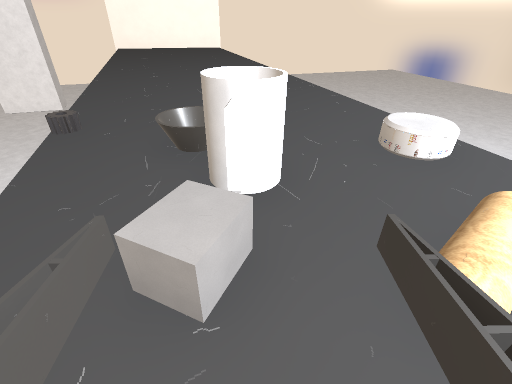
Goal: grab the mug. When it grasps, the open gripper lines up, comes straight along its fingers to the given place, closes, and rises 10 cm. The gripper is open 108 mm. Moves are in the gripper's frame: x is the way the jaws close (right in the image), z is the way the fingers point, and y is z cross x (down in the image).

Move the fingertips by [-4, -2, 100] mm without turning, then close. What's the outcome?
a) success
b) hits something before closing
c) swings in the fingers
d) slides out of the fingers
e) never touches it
e

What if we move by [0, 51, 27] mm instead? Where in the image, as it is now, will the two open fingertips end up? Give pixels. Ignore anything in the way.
[153, 270] and [340, 268]

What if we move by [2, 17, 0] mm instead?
[125, 262] and [376, 260]

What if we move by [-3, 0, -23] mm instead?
[71, 280] and [402, 275]

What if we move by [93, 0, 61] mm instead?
[314, 163] and [492, 163]

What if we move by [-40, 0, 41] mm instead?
[64, 180] and [274, 180]

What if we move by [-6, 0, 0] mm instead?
[94, 232] and [367, 230]

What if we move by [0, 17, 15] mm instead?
[133, 239] and [359, 237]
